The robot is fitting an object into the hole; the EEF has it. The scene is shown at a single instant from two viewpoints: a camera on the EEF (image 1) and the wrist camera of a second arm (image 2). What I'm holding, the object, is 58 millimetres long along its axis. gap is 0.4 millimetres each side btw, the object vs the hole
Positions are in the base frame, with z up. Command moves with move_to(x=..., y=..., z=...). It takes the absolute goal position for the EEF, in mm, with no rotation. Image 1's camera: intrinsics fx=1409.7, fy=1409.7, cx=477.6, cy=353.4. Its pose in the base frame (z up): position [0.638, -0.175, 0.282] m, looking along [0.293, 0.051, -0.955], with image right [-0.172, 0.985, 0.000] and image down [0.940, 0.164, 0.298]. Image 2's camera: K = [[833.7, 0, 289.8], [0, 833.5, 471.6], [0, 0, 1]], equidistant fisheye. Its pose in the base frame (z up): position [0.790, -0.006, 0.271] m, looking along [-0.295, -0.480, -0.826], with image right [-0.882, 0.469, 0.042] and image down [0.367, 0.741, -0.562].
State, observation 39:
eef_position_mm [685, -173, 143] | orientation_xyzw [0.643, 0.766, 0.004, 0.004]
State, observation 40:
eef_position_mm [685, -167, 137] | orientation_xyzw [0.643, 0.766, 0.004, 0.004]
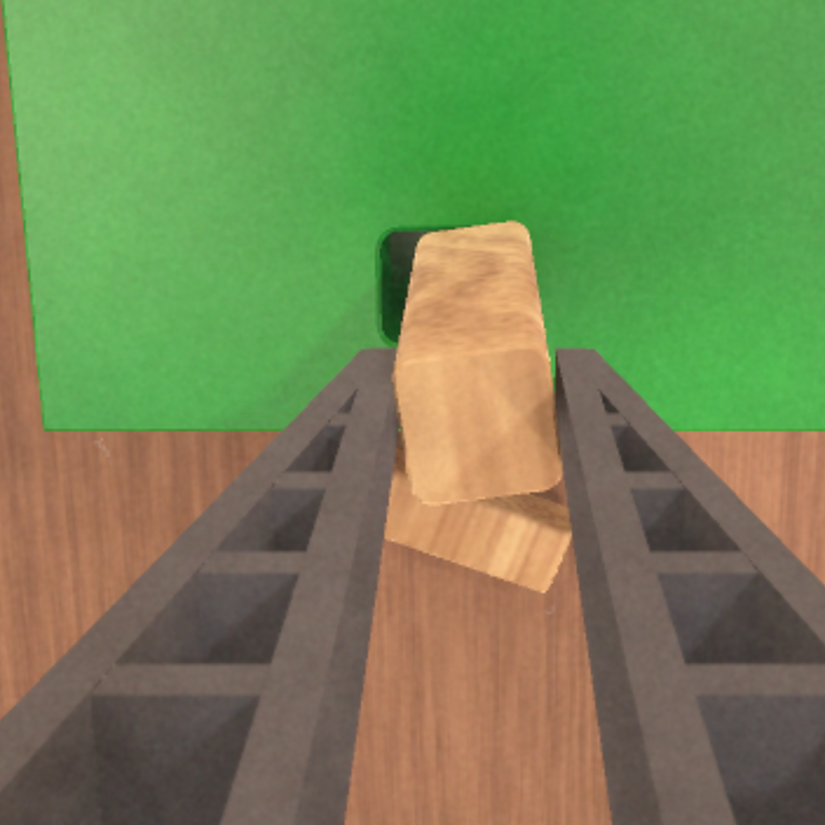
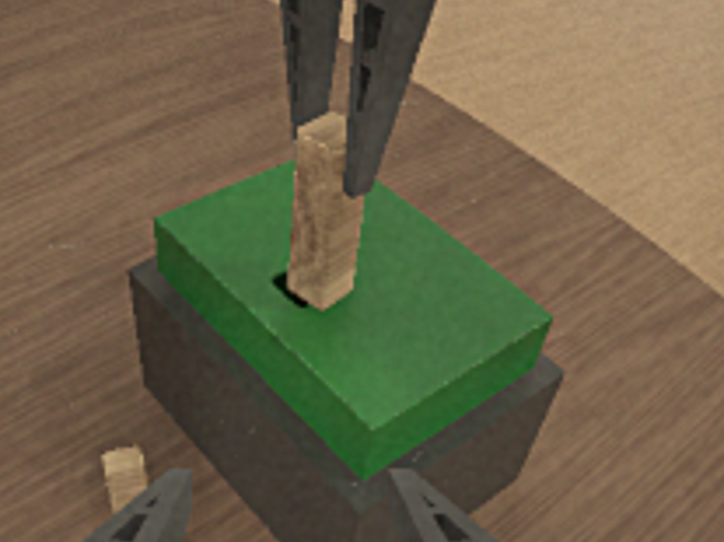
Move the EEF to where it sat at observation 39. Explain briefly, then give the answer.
Now at [685, -167, 137]
Move by [0, -6, 6]
x: 685 + 0 = 685
y: -167 - 6 = -173
z: 137 + 6 = 143
Answer: move_to(x=685, y=-173, z=143)
